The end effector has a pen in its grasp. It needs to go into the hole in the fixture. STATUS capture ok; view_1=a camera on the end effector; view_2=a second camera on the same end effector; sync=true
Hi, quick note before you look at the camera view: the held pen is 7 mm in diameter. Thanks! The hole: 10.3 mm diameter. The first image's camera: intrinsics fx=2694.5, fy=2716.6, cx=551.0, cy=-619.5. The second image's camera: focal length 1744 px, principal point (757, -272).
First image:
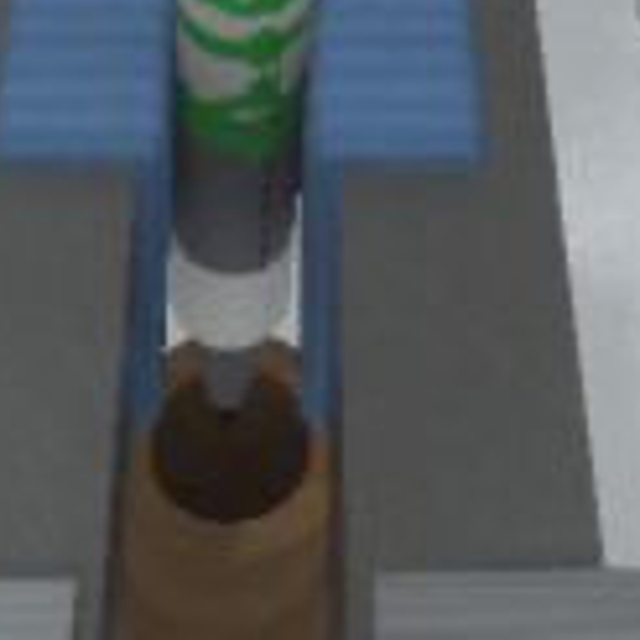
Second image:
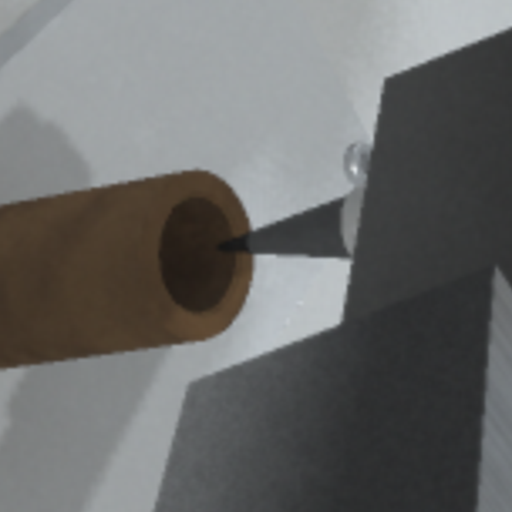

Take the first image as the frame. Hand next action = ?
It's lined up and straight, so push it straight in.
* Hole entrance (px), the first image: (231, 440)
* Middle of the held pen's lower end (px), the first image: (224, 424)
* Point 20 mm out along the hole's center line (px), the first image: (237, 277)
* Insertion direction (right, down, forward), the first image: [-0.10, 0.74, 0.67]
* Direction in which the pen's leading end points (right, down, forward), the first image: [-0.10, 0.74, 0.67]
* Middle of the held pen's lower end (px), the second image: (219, 247)
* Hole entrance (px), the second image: (202, 253)
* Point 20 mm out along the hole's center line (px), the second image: (383, 223)
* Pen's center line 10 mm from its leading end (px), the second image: (308, 233)
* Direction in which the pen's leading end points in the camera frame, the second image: [-0.91, 0.23, 0.35]
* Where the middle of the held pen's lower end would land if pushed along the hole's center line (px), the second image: (199, 250)
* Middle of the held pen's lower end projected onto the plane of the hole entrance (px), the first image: (224, 441)

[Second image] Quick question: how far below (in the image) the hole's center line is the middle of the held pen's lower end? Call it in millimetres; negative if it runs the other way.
-0.3
